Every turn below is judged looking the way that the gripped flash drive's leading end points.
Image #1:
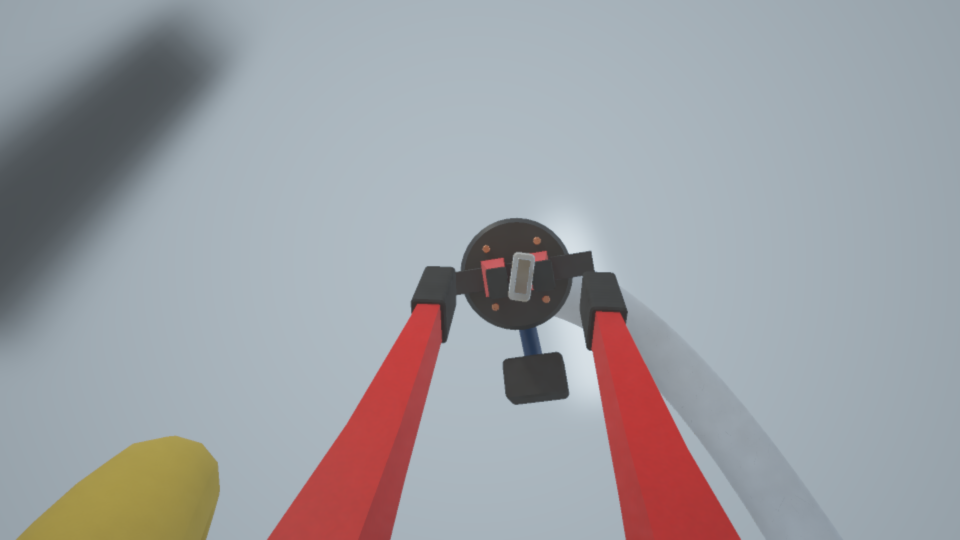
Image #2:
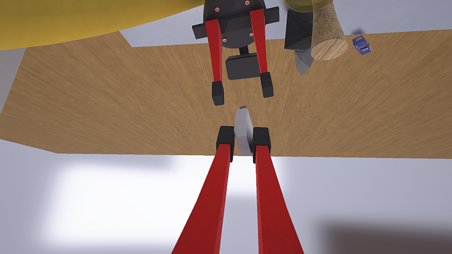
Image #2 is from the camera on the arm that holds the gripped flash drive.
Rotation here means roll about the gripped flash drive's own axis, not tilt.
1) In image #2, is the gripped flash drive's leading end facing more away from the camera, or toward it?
Away
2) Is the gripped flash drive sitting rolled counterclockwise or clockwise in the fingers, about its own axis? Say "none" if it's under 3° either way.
Counterclockwise
